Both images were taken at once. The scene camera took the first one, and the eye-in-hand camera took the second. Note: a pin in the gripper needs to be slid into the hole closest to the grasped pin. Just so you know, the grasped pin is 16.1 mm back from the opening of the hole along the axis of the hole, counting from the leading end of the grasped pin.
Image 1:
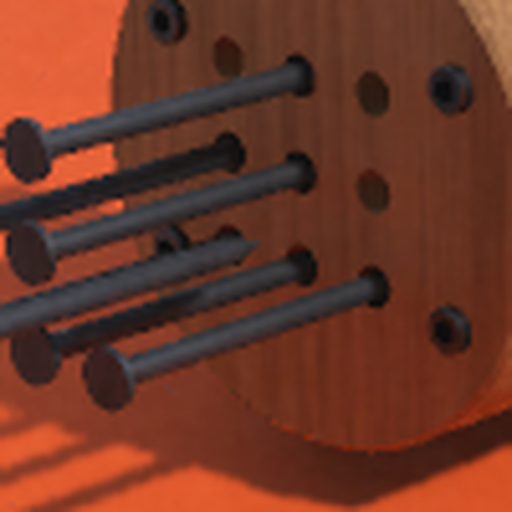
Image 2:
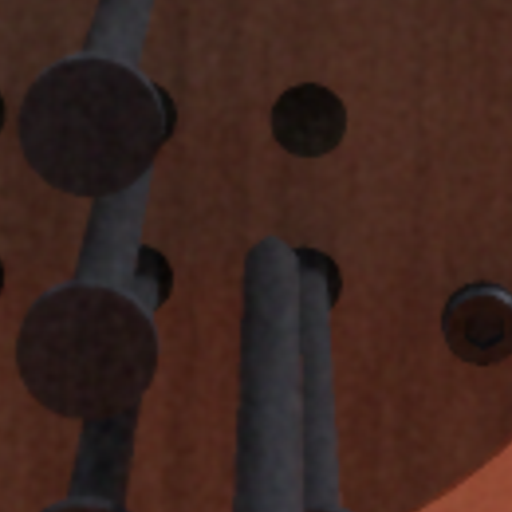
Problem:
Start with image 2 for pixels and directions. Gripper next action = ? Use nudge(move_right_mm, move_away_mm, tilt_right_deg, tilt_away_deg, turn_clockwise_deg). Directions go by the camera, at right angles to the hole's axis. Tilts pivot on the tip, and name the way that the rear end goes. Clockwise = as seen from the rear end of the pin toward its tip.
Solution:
nudge(2.5, -2.6, 0, 0, 0)
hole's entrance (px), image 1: (373, 191)
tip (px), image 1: (258, 242)
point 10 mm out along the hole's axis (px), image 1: (312, 210)
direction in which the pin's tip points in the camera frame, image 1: [0.61, -0.26, 0.75]
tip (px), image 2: (271, 238)
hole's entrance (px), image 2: (308, 120)
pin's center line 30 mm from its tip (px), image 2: (269, 447)
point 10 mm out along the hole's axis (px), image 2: (310, 165)
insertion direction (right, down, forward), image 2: [-0.02, -0.16, 0.99]
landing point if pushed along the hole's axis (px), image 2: (271, 159)
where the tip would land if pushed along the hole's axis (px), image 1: (358, 210)
